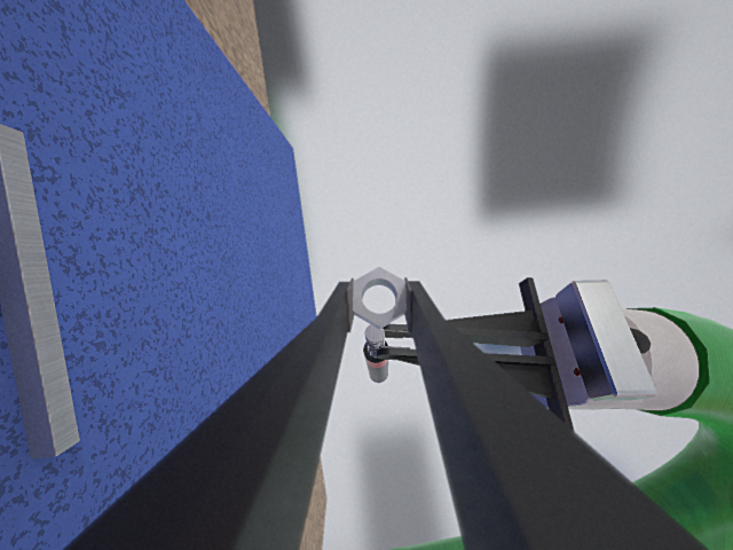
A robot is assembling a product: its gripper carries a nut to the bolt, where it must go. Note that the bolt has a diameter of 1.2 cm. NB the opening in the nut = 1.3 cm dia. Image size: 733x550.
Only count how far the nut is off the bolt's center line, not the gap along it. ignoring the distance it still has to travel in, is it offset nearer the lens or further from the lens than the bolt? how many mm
nearer the lens, 6.1 mm

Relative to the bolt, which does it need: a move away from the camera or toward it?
away

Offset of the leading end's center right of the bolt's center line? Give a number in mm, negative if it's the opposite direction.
+3.2

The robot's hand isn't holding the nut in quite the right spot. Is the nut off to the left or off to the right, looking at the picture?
It's off to the right.

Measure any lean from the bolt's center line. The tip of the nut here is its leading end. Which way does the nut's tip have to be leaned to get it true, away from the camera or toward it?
Toward

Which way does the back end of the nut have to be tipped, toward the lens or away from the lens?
Away from the lens

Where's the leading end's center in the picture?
(378, 301)

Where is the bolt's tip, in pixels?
(374, 332)

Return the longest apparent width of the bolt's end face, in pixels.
20 px

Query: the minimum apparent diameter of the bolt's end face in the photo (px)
19 px

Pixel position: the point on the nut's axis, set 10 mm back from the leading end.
(379, 295)

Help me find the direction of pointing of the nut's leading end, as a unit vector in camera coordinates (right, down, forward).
[0.02, 0.28, 0.96]

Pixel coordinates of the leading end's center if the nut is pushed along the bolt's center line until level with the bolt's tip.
(380, 342)

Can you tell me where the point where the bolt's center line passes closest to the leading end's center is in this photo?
(369, 287)

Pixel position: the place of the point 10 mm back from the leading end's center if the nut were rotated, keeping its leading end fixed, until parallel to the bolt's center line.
(378, 290)
